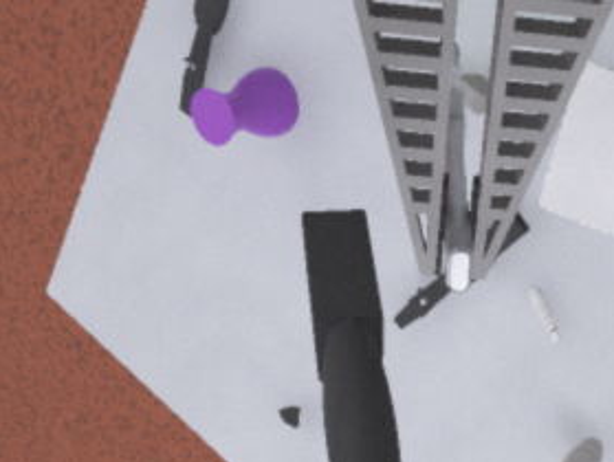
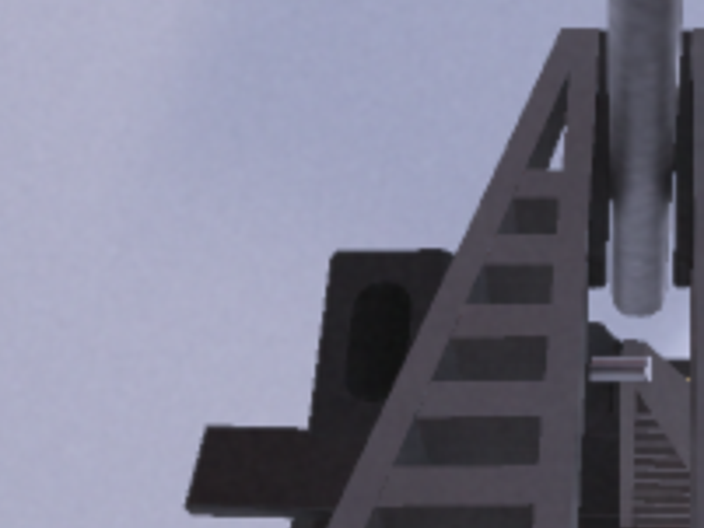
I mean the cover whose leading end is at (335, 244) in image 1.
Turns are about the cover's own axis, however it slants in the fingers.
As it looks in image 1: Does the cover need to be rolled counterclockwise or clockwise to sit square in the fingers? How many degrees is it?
counterclockwise, 1°

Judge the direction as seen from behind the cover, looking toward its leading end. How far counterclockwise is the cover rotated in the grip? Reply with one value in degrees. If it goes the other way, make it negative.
-1

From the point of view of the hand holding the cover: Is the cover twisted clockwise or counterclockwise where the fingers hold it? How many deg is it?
clockwise, 1°
